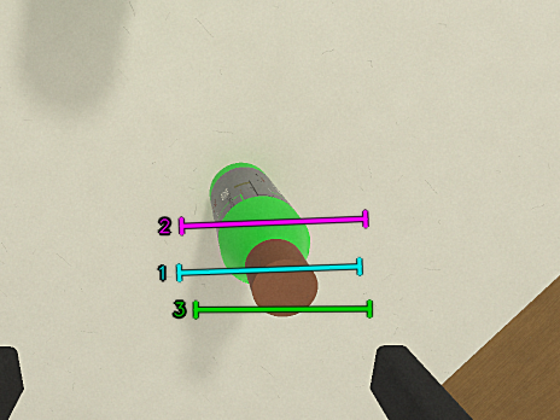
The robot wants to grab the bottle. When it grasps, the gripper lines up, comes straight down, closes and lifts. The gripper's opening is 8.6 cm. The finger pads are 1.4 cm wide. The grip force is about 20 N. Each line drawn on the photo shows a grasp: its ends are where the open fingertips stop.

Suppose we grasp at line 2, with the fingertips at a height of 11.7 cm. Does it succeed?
No
